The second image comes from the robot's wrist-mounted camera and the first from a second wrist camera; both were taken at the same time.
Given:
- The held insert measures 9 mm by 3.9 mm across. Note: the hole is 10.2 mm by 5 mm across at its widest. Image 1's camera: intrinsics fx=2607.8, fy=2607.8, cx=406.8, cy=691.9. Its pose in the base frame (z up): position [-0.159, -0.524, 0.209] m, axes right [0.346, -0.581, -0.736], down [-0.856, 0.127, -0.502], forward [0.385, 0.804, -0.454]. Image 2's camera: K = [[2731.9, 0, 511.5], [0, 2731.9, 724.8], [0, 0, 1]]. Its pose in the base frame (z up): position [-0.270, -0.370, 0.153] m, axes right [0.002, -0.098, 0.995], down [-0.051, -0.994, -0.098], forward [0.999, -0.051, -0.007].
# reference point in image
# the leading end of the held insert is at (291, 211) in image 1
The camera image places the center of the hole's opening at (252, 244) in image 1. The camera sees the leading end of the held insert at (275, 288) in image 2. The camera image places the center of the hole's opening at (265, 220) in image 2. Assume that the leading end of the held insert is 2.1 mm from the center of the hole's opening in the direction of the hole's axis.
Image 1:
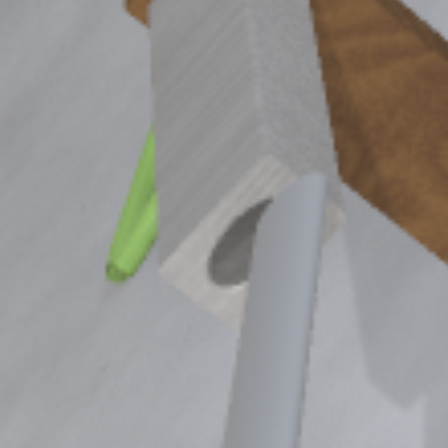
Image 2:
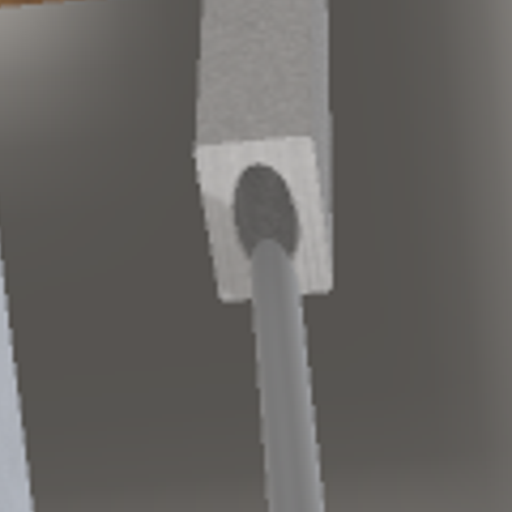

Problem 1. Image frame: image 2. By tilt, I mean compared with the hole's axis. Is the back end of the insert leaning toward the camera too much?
Yes

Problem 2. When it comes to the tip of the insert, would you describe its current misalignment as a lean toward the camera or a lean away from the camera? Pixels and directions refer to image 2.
Away

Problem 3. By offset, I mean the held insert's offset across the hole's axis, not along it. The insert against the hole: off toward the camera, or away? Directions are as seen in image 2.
away

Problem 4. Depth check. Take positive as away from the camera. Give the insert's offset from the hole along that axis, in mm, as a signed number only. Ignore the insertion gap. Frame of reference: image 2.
+5

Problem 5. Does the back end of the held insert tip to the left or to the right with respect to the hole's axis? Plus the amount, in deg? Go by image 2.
2° right

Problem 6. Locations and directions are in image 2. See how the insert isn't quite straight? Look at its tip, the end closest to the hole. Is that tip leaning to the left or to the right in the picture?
Left
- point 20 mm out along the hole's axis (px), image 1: (264, 355)
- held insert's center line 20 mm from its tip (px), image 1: (275, 332)
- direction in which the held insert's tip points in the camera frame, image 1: [0.03, -0.63, 0.78]
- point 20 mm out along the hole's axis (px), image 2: (263, 356)
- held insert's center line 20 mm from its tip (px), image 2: (286, 399)
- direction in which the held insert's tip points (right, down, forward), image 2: [-0.11, -0.56, 0.82]
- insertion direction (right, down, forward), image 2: [-0.06, -0.66, 0.75]
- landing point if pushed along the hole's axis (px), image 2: (275, 274)
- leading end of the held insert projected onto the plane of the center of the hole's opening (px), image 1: (290, 200)

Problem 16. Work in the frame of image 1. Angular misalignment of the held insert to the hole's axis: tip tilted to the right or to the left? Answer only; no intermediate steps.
right

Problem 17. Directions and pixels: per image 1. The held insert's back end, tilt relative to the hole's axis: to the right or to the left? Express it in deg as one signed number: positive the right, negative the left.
-7
